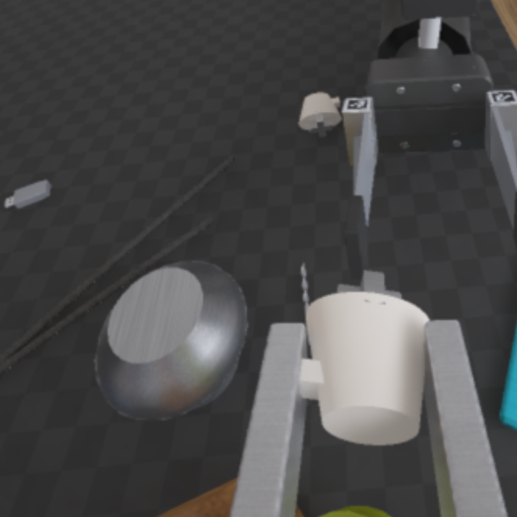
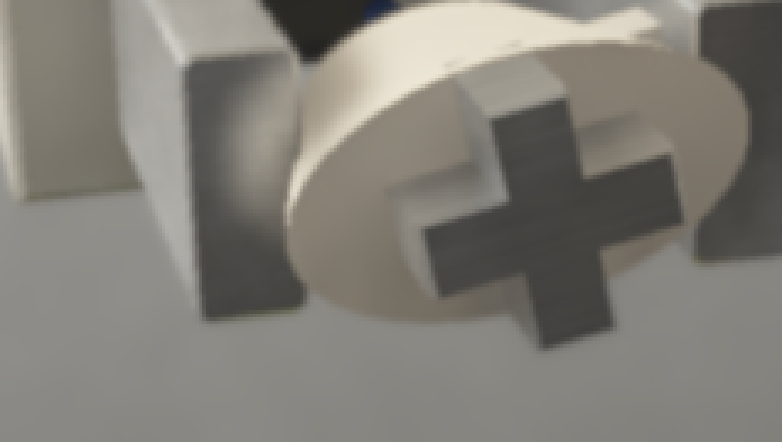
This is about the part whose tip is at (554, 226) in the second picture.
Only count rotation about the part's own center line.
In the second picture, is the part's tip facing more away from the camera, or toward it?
toward

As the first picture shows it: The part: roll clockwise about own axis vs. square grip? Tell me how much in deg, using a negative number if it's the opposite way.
11.2

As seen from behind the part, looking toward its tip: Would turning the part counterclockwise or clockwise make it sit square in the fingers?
counterclockwise

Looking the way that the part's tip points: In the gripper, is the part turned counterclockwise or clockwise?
clockwise
